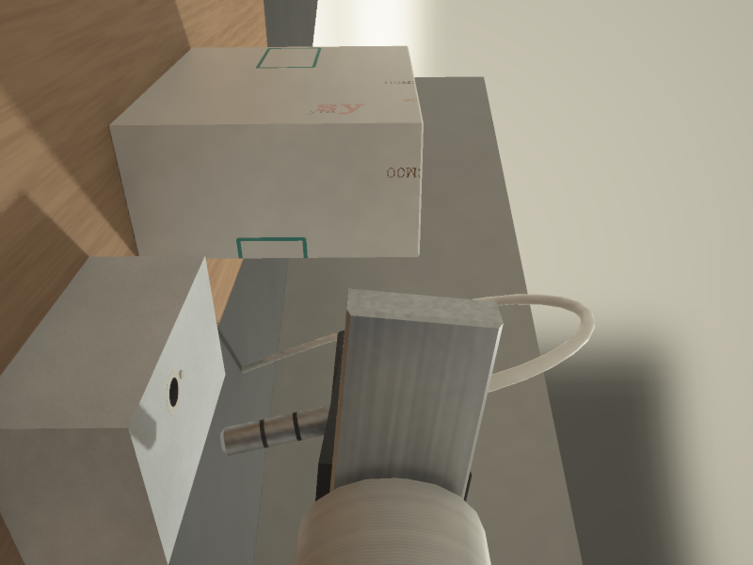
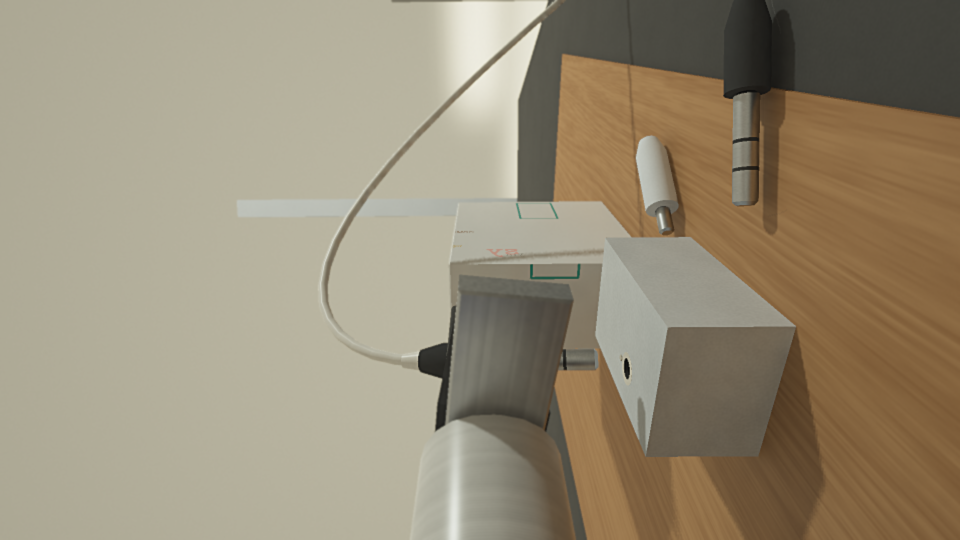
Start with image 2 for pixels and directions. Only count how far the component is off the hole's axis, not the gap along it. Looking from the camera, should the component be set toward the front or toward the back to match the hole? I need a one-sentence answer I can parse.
It should be set toward the back.
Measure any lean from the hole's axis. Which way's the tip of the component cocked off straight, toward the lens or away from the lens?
Toward
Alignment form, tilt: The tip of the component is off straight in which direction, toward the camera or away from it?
The tip is off straight by 12° toward the camera.
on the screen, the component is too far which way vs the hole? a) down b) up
b
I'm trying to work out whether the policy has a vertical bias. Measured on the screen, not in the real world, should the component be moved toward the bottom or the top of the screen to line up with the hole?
Bottom
